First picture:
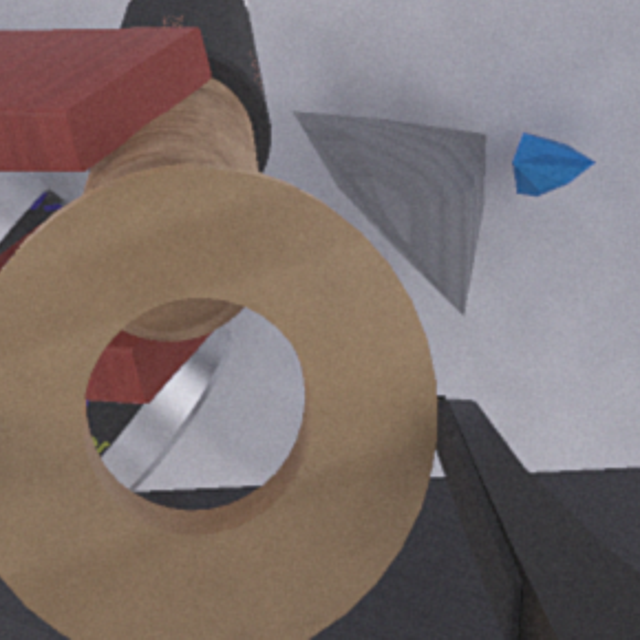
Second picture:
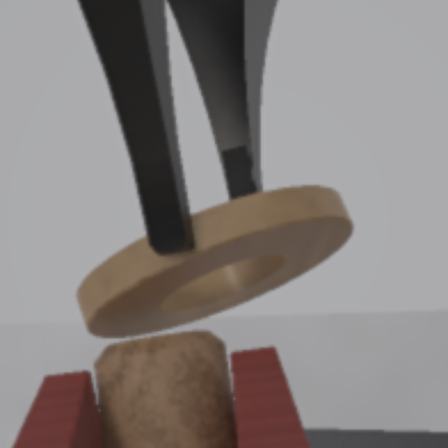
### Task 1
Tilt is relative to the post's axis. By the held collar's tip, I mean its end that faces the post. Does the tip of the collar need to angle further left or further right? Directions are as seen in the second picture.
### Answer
Further left
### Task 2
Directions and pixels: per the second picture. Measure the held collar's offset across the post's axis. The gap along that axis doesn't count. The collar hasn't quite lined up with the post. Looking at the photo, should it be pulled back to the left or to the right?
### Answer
It should be pulled back to the left.
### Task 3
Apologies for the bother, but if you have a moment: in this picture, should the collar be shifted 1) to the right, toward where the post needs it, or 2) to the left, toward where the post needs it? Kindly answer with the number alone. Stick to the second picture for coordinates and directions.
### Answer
2
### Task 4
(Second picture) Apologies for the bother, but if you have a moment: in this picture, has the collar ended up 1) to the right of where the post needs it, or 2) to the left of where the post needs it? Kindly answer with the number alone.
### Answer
1
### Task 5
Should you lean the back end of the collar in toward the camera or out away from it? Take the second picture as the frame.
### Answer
toward
